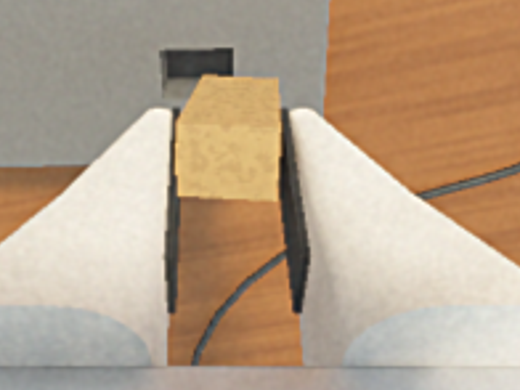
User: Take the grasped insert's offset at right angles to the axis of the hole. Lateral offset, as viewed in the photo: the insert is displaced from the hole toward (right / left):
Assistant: Right
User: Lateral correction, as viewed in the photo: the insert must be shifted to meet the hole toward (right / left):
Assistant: Left
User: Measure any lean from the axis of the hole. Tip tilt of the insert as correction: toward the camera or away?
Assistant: As correction, the tip should be tilted 14° toward the camera.
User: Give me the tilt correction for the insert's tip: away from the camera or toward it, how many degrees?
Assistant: Toward the camera, 14°
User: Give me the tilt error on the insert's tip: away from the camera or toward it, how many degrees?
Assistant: Away from the camera, 14°
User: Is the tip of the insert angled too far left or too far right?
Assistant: Too far right
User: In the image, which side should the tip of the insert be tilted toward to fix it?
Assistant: Left
